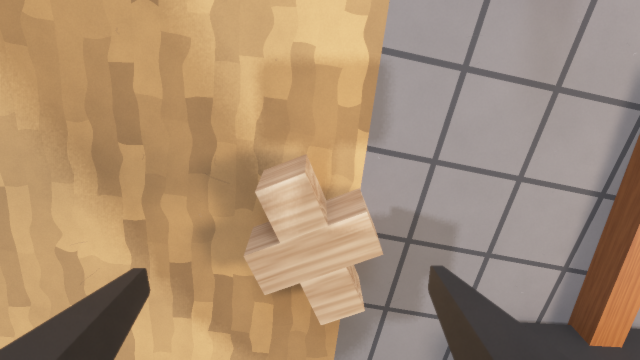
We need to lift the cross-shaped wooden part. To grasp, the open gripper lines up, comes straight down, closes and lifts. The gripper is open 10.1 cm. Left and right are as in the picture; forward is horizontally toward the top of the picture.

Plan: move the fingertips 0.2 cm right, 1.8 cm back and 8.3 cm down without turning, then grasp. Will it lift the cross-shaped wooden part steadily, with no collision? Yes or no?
Yes
